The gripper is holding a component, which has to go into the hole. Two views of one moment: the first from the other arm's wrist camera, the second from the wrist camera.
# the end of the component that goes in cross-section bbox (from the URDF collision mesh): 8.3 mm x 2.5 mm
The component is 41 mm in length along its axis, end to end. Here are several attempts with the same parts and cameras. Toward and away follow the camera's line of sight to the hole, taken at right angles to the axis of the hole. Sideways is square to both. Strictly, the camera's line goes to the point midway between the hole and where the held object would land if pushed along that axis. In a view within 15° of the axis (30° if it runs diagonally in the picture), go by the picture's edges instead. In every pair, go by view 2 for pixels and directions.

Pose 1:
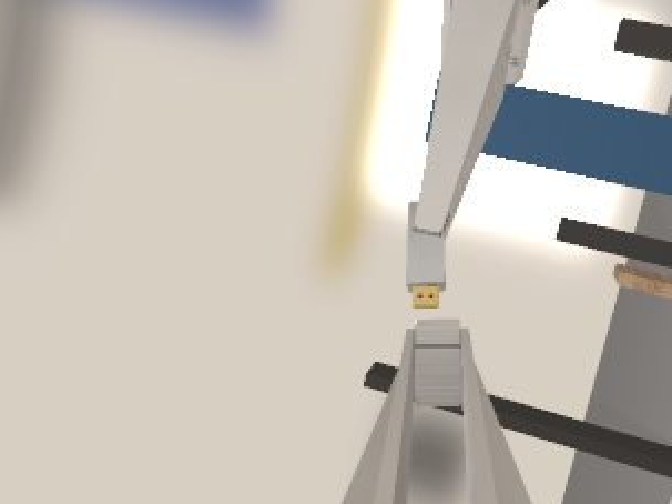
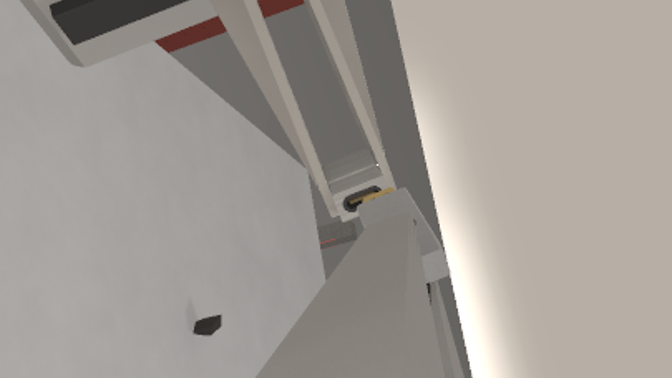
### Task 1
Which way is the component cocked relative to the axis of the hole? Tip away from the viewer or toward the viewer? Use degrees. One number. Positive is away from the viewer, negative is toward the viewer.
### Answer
-2
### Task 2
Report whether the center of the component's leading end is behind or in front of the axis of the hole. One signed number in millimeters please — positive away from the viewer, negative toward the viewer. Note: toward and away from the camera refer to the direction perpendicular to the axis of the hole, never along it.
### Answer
-1
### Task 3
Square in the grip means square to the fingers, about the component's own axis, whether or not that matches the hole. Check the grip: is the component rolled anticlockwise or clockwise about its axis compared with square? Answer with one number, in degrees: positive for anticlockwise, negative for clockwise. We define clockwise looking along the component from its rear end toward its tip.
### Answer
-3
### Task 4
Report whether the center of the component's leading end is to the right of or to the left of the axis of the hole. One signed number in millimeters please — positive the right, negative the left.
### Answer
4
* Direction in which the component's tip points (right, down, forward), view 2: [-0.19, -0.41, 0.89]

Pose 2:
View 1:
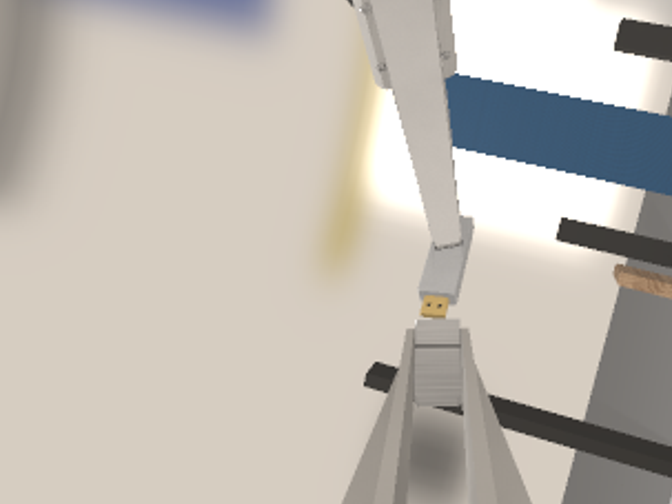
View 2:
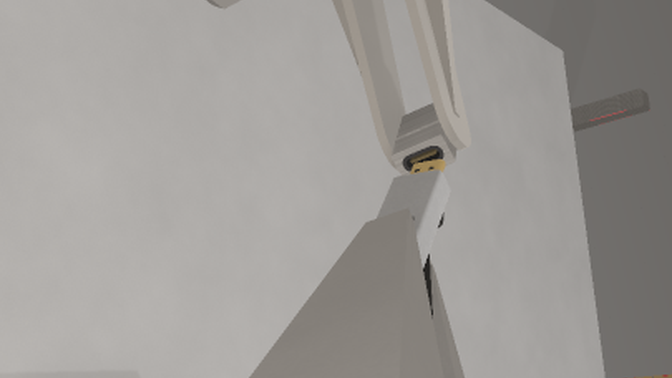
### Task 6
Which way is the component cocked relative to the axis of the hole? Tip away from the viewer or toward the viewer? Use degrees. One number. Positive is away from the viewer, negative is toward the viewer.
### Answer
-12
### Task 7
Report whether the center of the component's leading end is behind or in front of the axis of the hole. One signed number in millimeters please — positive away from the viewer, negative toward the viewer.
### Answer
-1
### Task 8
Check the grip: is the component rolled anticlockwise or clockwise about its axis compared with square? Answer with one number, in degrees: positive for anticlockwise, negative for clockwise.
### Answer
-2
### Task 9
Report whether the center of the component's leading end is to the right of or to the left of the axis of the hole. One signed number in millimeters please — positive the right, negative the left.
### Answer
2
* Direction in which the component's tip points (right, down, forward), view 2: [0.29, -0.66, 0.69]

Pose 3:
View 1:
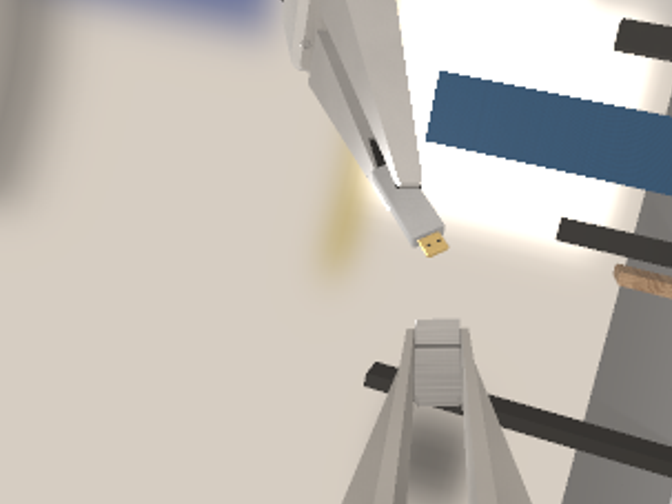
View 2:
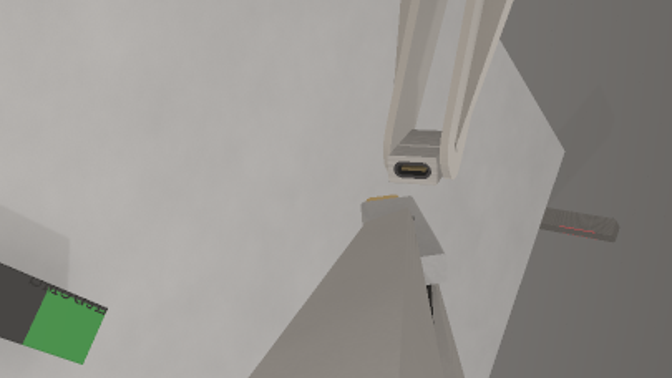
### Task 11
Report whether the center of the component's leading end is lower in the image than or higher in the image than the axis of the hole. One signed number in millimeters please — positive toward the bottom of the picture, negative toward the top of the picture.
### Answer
-2
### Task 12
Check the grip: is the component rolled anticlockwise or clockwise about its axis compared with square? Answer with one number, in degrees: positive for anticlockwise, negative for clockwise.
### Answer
-18
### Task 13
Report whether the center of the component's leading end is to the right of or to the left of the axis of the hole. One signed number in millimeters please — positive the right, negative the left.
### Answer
0
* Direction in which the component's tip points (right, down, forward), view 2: [-0.16, -0.38, 0.91]

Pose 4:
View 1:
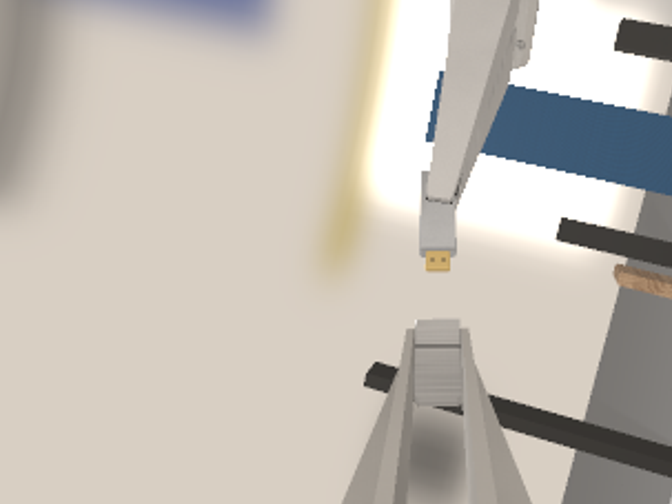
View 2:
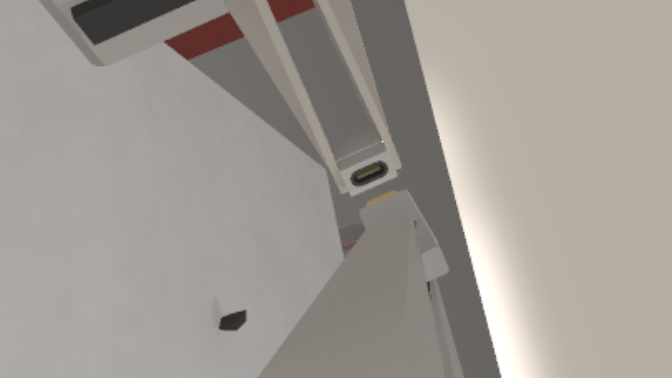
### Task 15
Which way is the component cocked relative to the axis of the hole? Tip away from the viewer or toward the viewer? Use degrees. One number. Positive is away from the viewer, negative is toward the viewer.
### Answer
0
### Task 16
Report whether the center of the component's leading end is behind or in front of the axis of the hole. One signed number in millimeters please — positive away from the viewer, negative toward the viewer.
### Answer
0
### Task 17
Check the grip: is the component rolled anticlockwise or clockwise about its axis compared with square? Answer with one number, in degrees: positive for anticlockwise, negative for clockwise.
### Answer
0
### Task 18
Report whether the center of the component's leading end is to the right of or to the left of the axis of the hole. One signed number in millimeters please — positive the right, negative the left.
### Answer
0
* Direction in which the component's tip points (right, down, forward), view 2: [-0.16, -0.38, 0.91]
